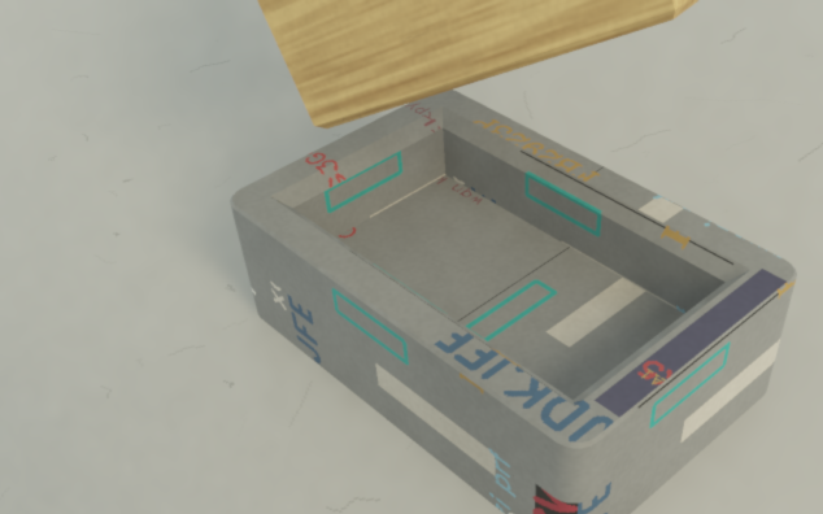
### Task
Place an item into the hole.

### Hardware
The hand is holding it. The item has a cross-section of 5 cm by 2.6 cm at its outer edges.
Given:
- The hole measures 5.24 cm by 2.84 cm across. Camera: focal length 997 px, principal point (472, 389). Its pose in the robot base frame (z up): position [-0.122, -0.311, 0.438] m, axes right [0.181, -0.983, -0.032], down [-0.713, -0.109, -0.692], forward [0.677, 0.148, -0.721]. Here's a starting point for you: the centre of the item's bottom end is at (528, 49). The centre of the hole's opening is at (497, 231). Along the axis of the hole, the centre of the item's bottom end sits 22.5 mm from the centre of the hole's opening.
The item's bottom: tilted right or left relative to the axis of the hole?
Right
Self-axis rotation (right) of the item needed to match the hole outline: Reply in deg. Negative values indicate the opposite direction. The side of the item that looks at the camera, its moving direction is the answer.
-17
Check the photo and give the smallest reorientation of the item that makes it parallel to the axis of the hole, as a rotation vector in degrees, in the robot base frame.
[24, -17, 0]
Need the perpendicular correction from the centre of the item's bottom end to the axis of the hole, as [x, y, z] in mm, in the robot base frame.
[-6.0, 3.0, 0.0]
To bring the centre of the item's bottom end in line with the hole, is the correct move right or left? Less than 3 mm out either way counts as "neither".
Left
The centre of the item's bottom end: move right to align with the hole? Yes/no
No
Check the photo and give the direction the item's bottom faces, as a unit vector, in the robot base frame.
[-0.28, -0.40, -0.87]
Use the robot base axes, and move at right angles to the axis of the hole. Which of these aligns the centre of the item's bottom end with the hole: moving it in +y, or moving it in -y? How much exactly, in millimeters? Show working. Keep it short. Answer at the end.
Move right ≈ -3.9 mm, along [0.16, -0.99, 0.00]
Move away from the camera ≈ -5.4 mm, along [0.99, 0.16, 0.00]
y: -3.9 × -0.99 + -5.4 × 0.16 = 3.0 mm
Answer: +y, 3.0 mm
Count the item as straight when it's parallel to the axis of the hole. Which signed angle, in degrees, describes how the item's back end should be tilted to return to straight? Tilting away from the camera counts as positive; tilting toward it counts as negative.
-21°
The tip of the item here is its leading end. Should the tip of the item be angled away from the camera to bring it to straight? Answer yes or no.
yes
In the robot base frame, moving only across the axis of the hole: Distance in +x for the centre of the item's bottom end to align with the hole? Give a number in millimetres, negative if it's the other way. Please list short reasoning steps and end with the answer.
Move right ≈ -3.9 mm, along [0.16, -0.99, 0.00]
Move away from the camera ≈ -5.4 mm, along [0.99, 0.16, 0.00]
x: -3.9 × 0.16 + -5.4 × 0.99 = -6.0 mm
Answer: -6.0
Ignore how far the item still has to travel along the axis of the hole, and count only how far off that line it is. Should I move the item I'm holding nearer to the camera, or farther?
I should move it nearer.
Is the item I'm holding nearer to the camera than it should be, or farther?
It's farther than it should be.
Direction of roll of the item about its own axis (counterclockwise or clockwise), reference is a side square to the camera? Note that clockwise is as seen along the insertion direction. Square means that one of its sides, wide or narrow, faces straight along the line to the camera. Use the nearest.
Clockwise
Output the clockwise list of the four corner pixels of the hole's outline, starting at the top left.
(290, 196), (442, 116), (728, 269), (573, 387)
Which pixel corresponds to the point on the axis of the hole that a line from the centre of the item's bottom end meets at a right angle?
(495, 72)
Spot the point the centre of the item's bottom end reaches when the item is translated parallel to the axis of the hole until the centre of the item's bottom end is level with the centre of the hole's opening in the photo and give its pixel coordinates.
(526, 206)
